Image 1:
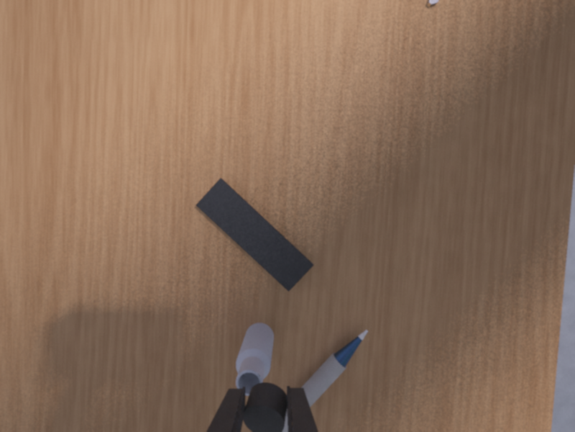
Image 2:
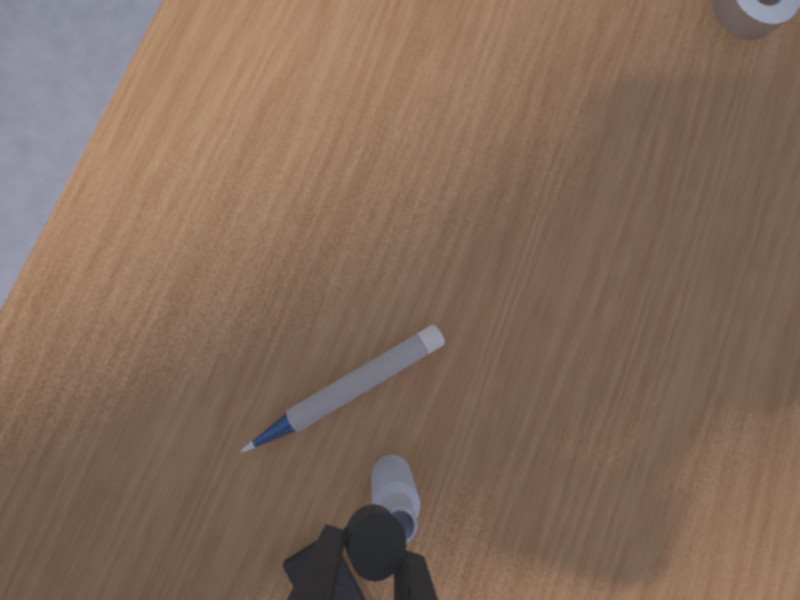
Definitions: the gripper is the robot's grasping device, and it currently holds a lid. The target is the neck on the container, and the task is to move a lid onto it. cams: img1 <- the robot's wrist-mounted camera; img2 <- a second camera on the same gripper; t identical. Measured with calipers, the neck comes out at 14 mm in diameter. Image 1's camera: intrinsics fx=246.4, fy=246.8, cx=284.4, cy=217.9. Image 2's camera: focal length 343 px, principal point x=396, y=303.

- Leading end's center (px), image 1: x=268, y=397
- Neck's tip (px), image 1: x=249, y=383
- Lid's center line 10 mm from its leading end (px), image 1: x=263, y=418
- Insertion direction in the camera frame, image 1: [0.02, -0.03, 1.00]
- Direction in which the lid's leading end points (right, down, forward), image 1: [0.15, -0.28, 0.95]
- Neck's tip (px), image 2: x=399, y=526
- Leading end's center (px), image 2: x=371, y=534
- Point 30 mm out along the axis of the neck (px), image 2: x=408, y=583
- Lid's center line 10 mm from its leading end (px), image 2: x=377, y=545
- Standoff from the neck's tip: 10.0 mm
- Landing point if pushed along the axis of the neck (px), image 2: x=370, y=518
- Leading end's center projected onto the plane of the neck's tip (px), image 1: x=270, y=382
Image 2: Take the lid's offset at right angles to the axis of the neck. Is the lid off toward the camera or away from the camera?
toward the camera
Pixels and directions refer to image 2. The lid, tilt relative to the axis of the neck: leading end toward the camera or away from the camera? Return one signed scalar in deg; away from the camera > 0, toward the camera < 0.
+10
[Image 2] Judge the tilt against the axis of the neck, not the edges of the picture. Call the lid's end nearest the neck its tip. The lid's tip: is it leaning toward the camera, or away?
away
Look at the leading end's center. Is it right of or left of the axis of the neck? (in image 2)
Left
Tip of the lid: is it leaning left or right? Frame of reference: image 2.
Left.
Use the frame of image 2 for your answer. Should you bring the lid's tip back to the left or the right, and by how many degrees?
The right, 13°
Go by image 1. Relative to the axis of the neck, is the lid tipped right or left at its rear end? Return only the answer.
Left
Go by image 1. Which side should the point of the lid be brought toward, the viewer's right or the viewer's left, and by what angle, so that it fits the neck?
The viewer's left, 5°
